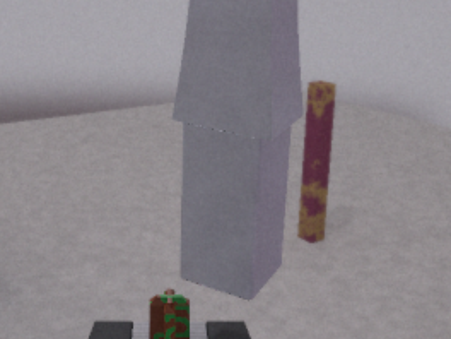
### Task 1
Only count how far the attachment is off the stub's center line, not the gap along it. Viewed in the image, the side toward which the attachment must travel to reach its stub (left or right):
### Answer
Left
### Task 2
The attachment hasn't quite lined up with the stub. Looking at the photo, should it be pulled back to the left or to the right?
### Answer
It should be pulled back to the left.
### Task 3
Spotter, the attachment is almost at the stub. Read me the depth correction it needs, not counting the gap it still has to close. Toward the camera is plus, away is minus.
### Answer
+5.8 mm
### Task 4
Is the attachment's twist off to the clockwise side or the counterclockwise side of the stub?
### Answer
clockwise
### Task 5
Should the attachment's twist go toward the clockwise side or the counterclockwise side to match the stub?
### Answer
counterclockwise
